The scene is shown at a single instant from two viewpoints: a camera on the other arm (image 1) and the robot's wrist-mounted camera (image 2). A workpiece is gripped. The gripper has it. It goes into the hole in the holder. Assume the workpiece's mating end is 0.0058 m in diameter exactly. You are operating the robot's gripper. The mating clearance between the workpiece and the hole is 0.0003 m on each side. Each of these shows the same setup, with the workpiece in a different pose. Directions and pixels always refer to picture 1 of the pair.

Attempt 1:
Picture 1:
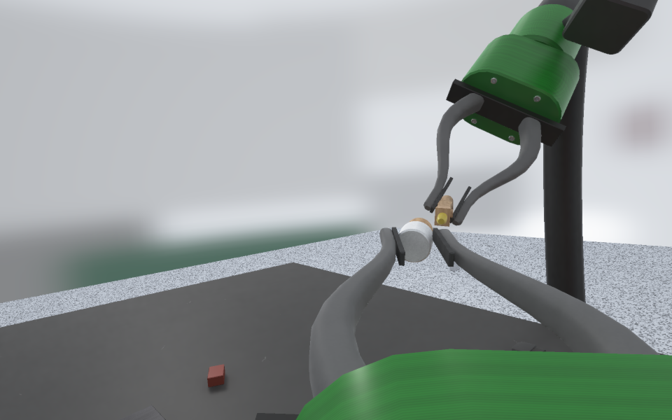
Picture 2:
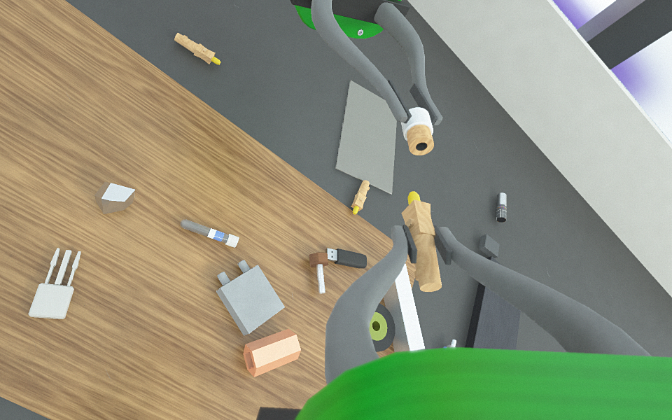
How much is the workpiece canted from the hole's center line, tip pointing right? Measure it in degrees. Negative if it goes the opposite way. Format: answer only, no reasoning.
0.0
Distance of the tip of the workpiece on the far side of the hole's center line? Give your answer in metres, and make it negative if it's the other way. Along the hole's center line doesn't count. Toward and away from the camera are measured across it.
+0.0019

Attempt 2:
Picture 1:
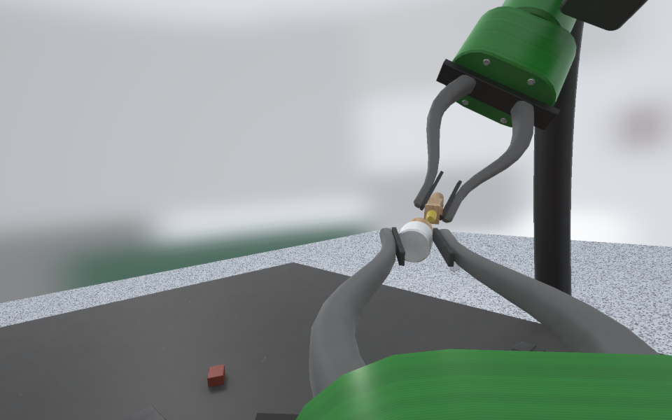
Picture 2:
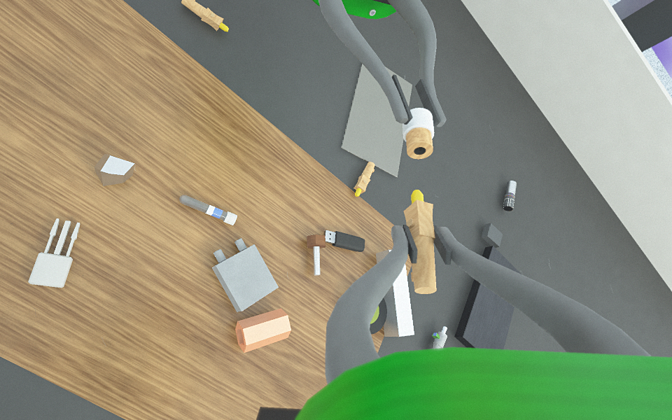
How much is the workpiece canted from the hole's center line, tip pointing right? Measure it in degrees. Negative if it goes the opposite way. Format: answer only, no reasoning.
+0.6
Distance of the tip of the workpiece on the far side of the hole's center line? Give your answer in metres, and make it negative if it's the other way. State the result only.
+0.0005

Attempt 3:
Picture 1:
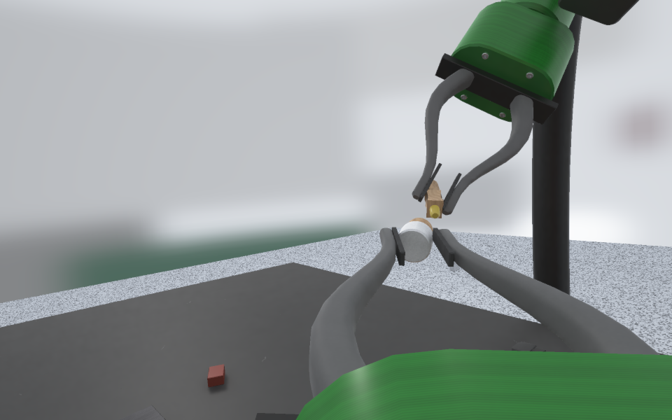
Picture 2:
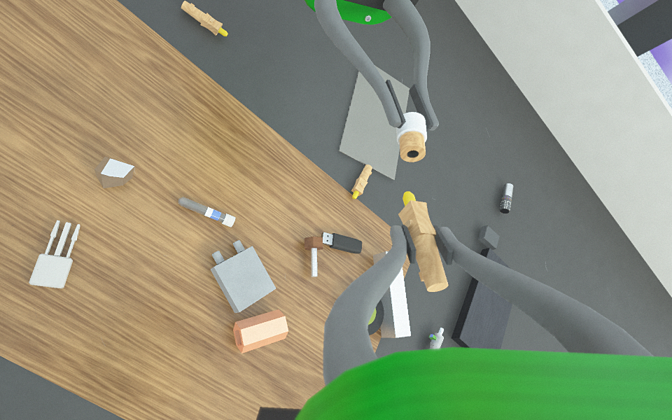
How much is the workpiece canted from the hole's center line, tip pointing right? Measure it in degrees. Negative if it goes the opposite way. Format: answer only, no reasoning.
+10.4
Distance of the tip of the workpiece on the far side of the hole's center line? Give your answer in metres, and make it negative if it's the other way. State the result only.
-0.0019
